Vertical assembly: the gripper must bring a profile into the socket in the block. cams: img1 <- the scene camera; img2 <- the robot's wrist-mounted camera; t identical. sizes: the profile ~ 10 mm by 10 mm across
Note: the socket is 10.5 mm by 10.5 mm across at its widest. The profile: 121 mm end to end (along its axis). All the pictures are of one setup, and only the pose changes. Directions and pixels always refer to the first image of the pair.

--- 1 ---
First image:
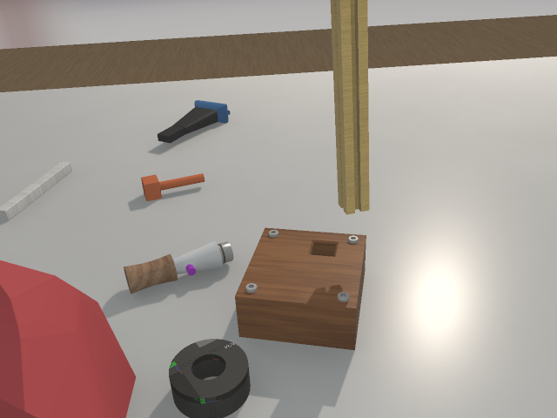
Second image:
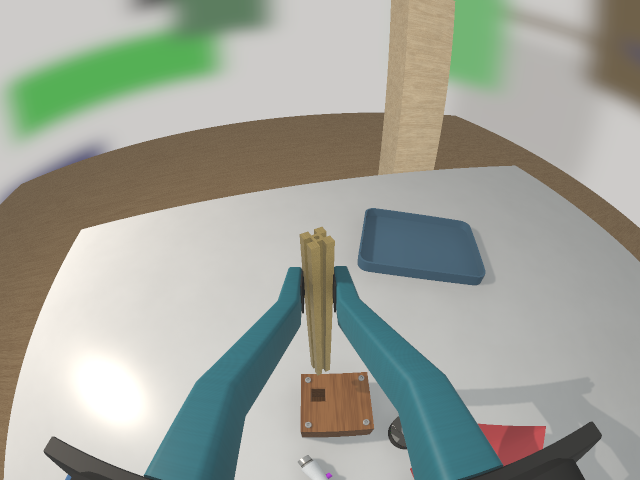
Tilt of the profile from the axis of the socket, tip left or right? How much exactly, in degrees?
2° right
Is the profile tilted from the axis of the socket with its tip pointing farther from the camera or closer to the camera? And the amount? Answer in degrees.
1° closer
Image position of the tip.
(353, 207)
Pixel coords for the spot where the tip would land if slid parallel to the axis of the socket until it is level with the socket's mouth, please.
(352, 252)

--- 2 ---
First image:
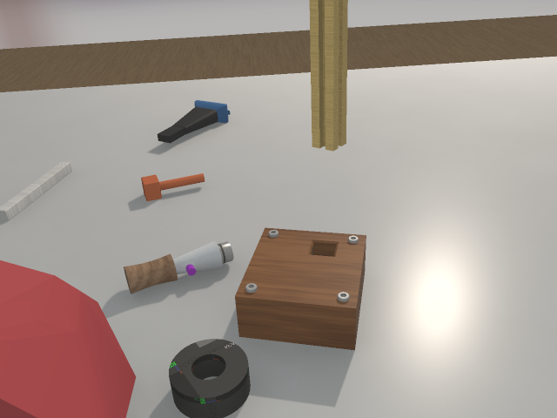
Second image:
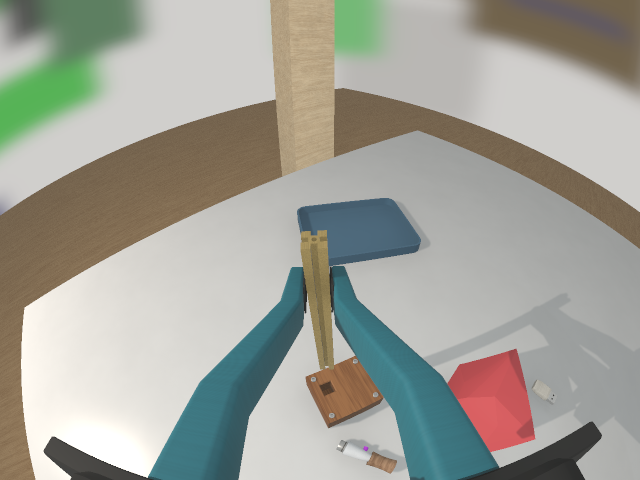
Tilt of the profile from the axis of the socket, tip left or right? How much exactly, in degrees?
0°
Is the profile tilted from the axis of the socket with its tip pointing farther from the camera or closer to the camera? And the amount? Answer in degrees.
3° closer
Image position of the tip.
(329, 145)
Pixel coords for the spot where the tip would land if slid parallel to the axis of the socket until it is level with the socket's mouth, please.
(329, 248)

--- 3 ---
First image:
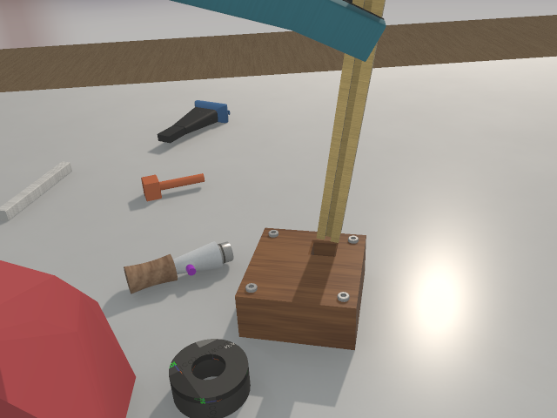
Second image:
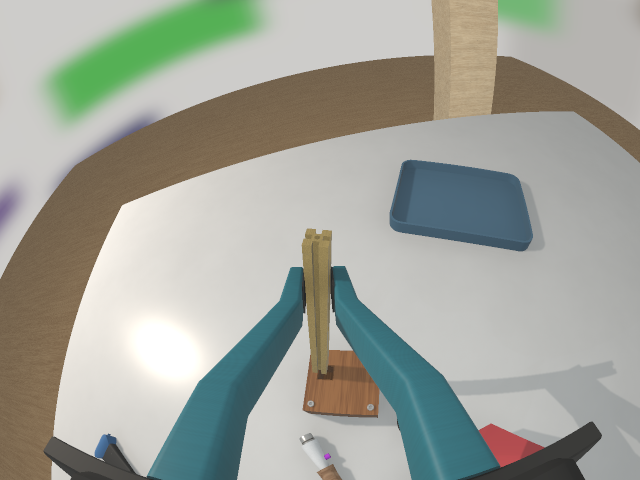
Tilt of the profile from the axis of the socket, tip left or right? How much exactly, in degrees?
7° left
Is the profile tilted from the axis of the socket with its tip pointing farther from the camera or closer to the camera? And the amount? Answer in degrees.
10° farther
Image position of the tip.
(329, 233)
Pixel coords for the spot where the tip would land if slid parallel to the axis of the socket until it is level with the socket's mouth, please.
(329, 244)

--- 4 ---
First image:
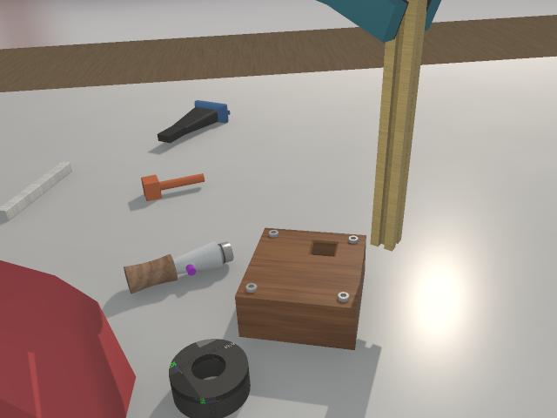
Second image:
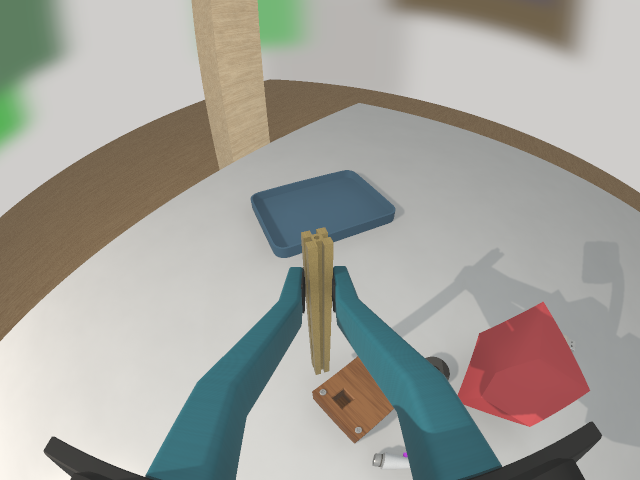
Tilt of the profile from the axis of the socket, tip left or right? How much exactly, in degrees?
1° left
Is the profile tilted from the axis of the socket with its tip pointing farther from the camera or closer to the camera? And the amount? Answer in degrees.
2° farther
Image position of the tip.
(385, 242)
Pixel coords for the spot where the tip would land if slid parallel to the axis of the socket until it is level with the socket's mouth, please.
(384, 255)
